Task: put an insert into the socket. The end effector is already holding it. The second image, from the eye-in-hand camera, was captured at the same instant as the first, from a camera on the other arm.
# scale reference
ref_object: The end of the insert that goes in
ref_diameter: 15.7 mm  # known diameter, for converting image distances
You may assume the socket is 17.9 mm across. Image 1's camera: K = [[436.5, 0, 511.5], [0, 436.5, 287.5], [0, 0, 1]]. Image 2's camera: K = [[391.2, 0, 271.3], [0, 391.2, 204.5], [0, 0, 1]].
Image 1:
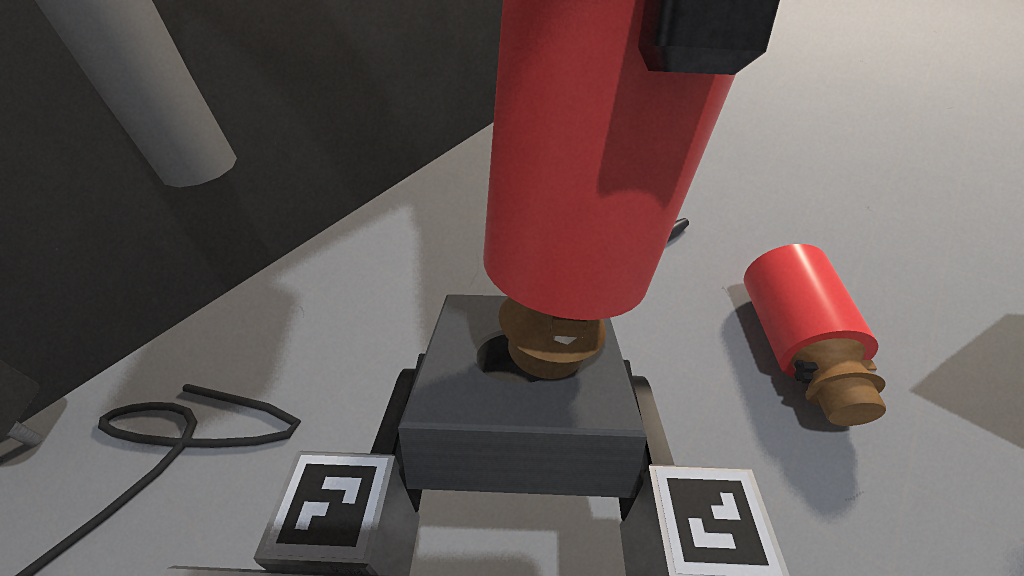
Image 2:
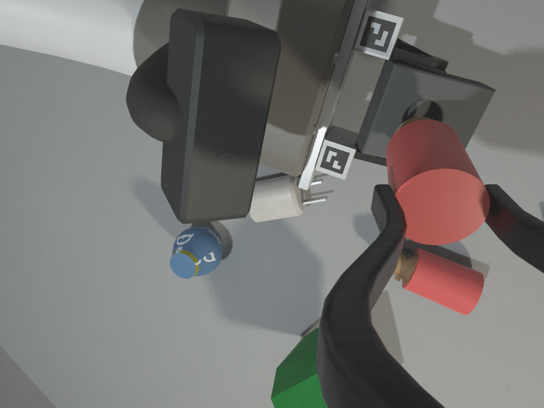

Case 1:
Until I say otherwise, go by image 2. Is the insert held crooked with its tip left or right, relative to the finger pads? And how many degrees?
11° right

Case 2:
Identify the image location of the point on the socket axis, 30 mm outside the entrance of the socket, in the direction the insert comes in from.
(448, 143)

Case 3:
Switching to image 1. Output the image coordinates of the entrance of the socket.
(518, 353)

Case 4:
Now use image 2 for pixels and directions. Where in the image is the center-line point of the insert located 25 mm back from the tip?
(423, 156)

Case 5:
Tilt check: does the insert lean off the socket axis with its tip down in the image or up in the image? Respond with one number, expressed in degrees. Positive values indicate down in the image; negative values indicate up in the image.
-4

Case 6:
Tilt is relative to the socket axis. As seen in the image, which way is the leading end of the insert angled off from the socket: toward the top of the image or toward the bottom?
top

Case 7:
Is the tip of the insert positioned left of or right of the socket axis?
left

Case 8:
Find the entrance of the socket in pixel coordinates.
(422, 119)

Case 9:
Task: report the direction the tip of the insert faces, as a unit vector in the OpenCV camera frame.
[0.18, -0.56, 0.81]

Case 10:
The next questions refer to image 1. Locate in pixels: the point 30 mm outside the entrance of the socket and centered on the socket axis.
(521, 216)

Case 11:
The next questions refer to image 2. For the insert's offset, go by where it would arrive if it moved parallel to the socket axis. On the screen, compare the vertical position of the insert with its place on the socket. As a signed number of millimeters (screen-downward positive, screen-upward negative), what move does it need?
-5 mm

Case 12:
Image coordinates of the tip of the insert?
(416, 131)

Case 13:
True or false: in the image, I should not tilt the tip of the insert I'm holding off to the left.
False

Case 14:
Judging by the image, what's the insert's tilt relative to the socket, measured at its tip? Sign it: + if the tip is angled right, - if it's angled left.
11°

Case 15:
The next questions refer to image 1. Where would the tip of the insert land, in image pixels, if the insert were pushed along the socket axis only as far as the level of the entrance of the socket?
(544, 357)

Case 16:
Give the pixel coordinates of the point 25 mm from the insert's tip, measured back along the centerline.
(569, 248)

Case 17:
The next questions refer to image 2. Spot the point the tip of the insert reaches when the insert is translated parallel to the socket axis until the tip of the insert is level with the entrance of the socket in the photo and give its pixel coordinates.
(415, 130)

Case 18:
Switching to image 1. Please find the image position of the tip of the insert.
(545, 351)
